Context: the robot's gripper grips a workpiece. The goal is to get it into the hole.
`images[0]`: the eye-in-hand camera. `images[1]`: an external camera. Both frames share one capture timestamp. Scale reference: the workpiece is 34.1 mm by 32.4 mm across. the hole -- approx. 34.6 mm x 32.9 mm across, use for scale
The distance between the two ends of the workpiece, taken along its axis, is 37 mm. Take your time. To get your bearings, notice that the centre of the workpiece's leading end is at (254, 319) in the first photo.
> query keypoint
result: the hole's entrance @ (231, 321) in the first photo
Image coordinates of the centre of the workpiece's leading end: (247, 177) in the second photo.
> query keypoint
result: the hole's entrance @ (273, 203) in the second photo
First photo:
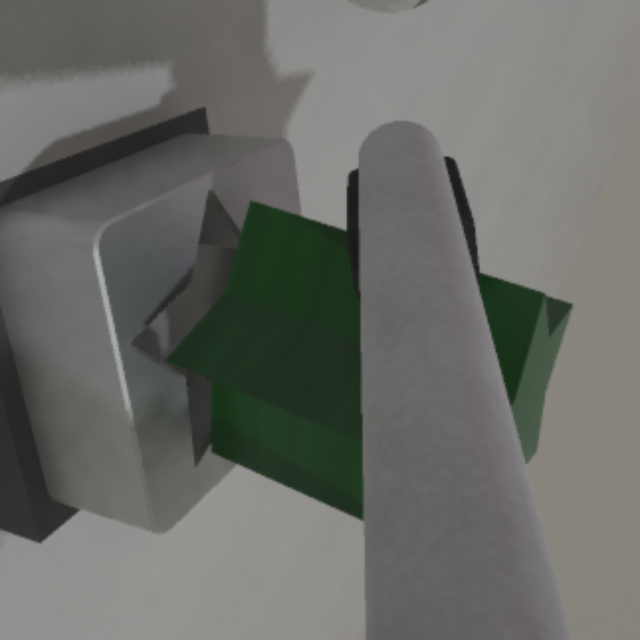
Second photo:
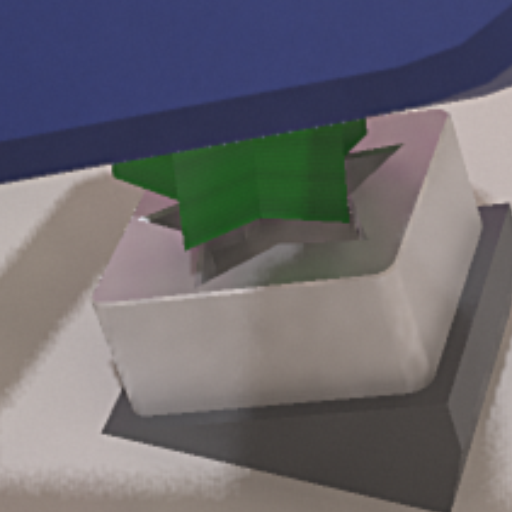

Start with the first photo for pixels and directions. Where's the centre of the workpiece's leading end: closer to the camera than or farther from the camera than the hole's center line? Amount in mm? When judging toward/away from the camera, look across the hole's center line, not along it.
2 mm closer
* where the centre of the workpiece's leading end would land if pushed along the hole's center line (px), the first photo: (223, 313)
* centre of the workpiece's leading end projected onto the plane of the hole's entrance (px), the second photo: (258, 209)
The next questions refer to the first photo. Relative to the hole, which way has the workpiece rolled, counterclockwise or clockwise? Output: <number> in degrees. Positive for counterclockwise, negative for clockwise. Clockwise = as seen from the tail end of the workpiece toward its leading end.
6.2
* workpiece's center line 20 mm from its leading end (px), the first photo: (390, 370)
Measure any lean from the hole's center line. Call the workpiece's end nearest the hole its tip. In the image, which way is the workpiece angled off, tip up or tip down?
Tip up
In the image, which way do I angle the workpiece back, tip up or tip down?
Tip down
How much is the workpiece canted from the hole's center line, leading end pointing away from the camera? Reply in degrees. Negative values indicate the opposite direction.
-6.4
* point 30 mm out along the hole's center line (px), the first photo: (433, 356)
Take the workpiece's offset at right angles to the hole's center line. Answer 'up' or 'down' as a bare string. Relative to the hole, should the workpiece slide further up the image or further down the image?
down
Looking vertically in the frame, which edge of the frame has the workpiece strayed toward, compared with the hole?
The top edge
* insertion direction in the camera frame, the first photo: [-0.90, -0.07, 0.44]
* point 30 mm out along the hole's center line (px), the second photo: (206, 4)
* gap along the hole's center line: 5 mm
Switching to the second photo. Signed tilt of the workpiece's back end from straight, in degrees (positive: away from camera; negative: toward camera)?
-4.5°
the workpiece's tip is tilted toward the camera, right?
no
